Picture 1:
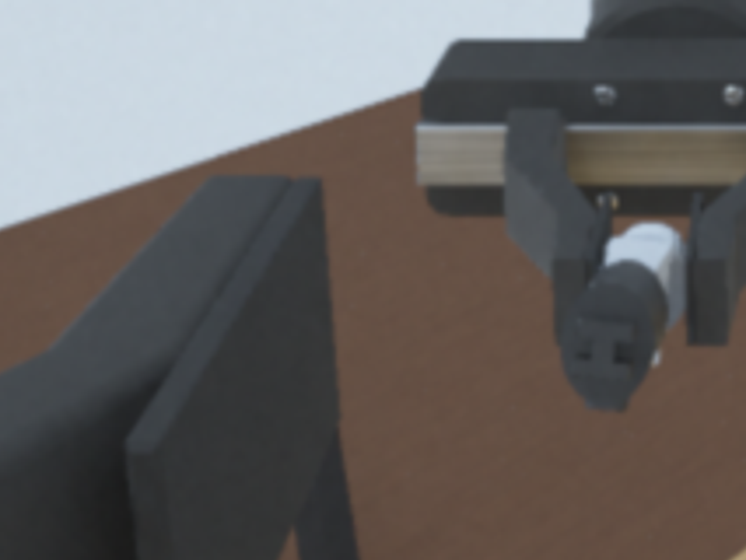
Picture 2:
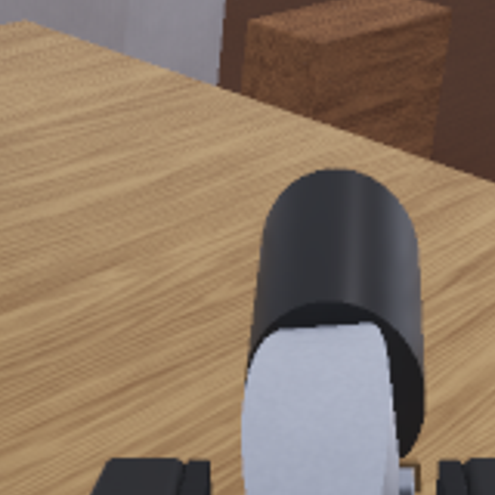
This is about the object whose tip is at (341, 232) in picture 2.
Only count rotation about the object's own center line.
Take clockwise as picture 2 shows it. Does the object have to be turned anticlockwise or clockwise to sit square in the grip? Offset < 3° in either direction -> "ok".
clockwise
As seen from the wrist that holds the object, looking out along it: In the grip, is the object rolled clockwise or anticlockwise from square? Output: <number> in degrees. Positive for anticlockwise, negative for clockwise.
6
